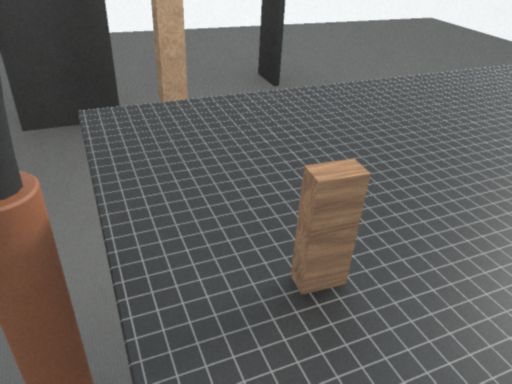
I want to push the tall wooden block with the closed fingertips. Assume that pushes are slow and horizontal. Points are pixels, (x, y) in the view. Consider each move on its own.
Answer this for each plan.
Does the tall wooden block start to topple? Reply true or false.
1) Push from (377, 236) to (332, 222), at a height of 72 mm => true
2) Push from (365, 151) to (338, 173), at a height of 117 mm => true
